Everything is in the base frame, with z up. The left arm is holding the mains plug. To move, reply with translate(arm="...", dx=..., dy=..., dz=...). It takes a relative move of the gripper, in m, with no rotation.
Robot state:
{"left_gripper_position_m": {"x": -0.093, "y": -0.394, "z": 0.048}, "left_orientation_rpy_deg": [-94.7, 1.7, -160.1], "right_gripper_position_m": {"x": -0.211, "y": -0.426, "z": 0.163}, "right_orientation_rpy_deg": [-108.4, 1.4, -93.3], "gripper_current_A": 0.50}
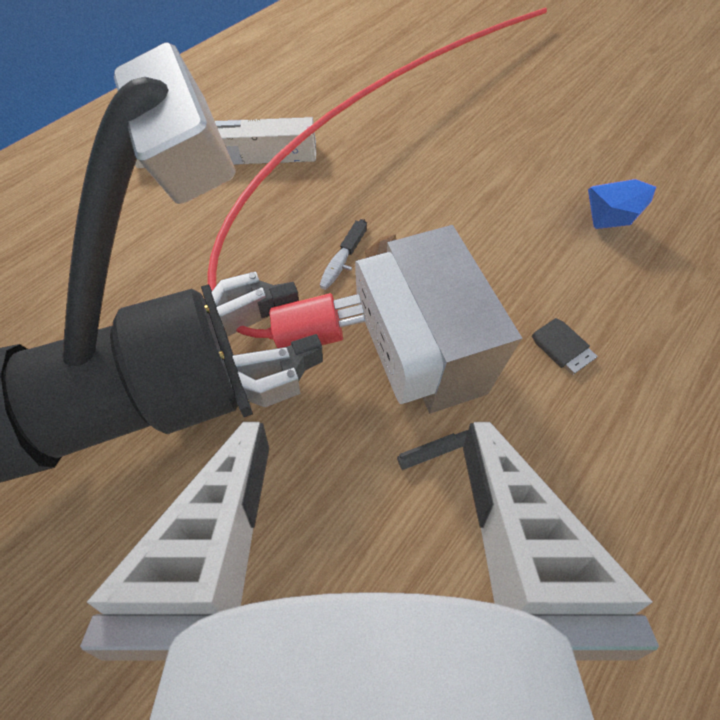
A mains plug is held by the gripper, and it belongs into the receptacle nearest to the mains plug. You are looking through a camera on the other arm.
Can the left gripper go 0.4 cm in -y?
translate(arm="left", dx=0.000, dy=-0.004, dz=0.000)
